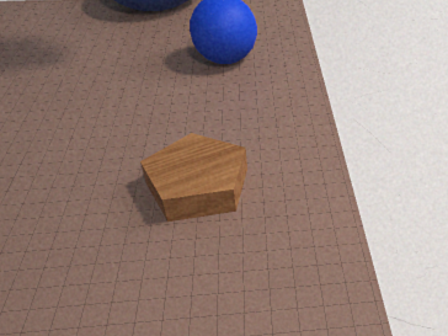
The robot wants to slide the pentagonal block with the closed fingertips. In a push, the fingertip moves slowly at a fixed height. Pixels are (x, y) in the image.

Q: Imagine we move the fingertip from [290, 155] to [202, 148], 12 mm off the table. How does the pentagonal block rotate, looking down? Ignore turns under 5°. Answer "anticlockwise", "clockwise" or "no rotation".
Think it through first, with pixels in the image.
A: In the image, it goes mostly left.
The center of mass is at [196, 175].
The push's line passes above the center of mass.
Pushing left, above the center of mass, turns it counterclockwise.
Answer: anticlockwise
